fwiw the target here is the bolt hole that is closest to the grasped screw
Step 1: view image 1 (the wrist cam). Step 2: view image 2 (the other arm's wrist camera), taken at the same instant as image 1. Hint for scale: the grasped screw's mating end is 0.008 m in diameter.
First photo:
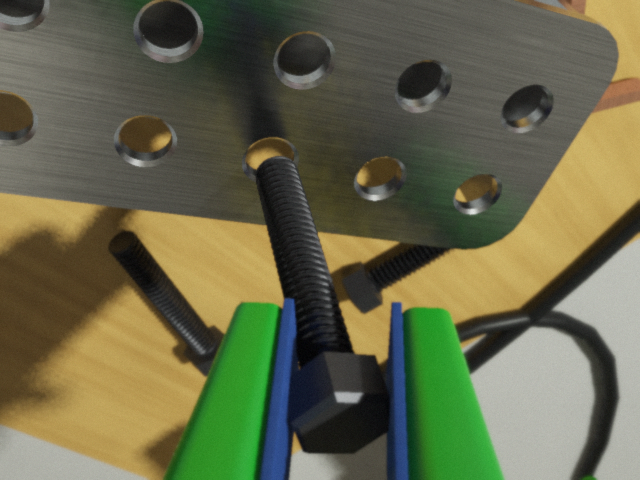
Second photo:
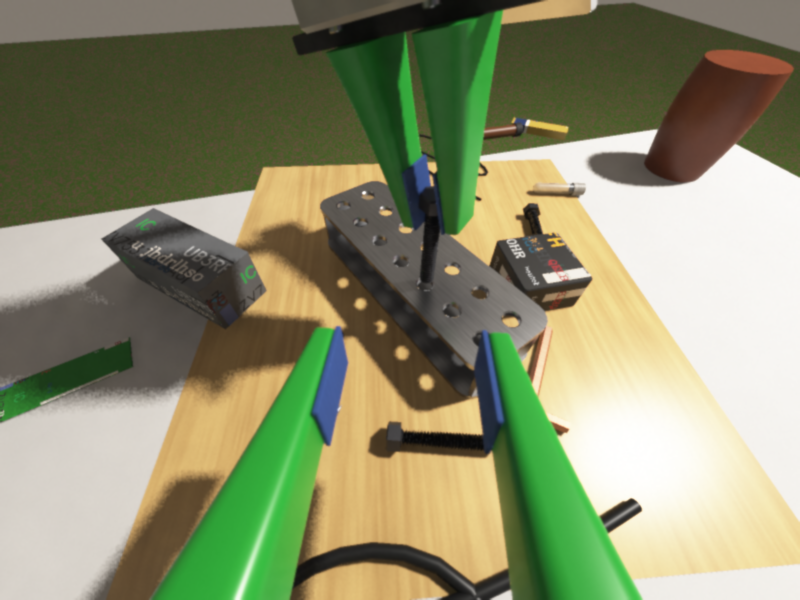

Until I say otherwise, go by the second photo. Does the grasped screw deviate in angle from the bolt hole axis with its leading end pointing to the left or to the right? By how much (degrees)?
0°
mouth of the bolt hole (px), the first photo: (270, 161)
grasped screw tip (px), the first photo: (276, 172)
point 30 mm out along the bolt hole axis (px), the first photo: (300, 274)
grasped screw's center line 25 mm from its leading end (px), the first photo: (302, 267)
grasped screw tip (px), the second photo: (426, 278)
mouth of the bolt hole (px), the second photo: (425, 283)
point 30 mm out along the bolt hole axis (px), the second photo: (429, 243)
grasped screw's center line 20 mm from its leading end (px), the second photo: (429, 252)
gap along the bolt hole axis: 4.1 mm
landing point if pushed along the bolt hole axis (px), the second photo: (426, 283)
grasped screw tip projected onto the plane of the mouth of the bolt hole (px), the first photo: (272, 159)
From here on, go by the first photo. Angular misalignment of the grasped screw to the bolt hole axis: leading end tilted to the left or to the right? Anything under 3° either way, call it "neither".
neither
